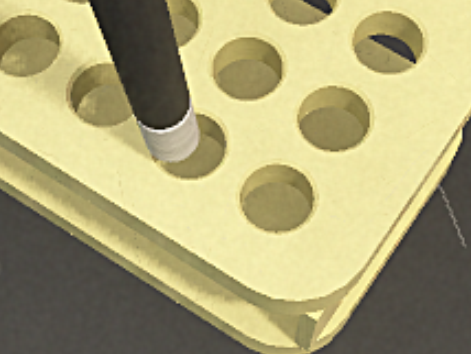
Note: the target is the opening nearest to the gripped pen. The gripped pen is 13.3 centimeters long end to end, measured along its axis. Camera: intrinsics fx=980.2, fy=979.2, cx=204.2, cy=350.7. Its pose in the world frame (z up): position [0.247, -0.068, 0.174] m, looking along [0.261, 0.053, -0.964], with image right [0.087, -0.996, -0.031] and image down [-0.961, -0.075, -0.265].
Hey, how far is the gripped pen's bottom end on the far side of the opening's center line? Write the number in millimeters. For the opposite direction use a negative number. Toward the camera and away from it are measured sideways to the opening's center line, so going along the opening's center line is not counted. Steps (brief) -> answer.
Leading end at [173, 138], opening at [189, 143]
Gap along the axis ≈ 3.0 mm
Pushed straight in, it lands at [174, 147]
Its miss has a component of 2.5 px nearer to the camera
Scale that way ≈ 5.72 px/mm
Offset = 2.5 / 5.72 = 0.4 mm
Answer: -0.4

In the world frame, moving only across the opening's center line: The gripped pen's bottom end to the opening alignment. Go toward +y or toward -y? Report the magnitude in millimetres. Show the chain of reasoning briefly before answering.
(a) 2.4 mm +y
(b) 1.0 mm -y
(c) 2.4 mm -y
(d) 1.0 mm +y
Move to the right ≈ 2.5 mm, along [0.19, -0.98, 0.00]
Move further from the camera ≈ 0.4 mm, along [0.98, 0.19, 0.00]
y: 2.5 × -0.98 + 0.4 × 0.19 = -2.4 mm
Answer: c

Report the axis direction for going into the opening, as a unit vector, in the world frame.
[0.00, 0.00, -1.00]

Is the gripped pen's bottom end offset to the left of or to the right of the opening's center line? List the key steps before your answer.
Leading end at [173, 138], opening at [189, 143]
Gap along the axis ≈ 3.0 mm
Pushed straight in, it lands at [174, 147]
Its miss has a component of 16.0 px to the left
Scale that way ≈ 6.31 px/mm
Offset = 16.0 / 6.31 = 2.5 mm
Answer: Left

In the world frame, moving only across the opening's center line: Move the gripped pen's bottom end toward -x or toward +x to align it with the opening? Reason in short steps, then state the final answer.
Move to the right ≈ 2.5 mm, along [0.19, -0.98, 0.00]
Move further from the camera ≈ 0.4 mm, along [0.98, 0.19, 0.00]
x: 2.5 × 0.19 + 0.4 × 0.98 = 0.9 mm
Answer: +x

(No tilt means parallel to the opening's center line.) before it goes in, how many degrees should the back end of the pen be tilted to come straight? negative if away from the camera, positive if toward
-4°

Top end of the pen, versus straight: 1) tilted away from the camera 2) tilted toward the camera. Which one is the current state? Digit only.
2

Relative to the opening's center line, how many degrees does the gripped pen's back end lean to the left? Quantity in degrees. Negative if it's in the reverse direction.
4

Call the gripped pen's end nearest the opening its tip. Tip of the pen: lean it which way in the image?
Left

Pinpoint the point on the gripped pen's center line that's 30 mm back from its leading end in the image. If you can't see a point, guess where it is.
[142, 44]

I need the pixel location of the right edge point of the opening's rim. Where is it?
[226, 139]

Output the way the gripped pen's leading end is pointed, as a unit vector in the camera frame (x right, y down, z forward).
[0.10, 0.18, 0.98]

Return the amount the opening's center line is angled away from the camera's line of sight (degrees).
27 deg

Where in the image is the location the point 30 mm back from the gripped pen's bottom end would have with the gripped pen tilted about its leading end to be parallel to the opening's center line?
[158, 25]
